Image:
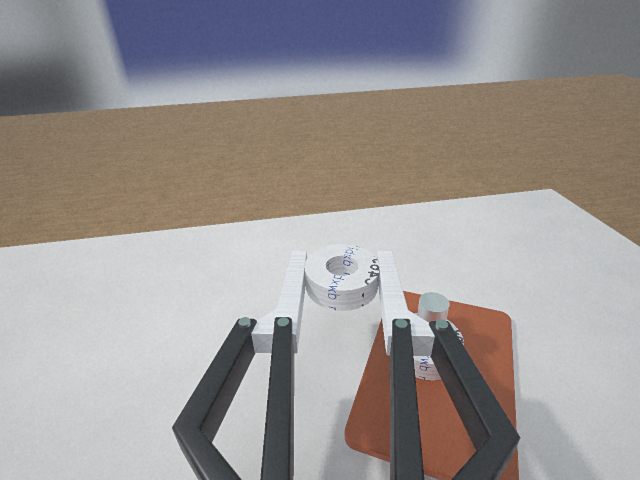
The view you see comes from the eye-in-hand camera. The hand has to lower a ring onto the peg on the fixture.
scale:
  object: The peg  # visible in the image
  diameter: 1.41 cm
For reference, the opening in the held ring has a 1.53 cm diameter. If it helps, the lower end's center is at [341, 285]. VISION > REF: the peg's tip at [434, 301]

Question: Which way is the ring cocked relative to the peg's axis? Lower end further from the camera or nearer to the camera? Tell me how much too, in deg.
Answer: 1° further
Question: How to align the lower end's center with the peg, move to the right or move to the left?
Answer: right
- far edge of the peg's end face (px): [433, 292]
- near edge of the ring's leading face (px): [335, 310]
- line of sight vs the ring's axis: 49°
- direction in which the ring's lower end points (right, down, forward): [0.02, 0.83, 0.56]
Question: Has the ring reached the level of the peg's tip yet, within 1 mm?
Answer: no
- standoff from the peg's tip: 6.9 mm
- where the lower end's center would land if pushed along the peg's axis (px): [341, 296]
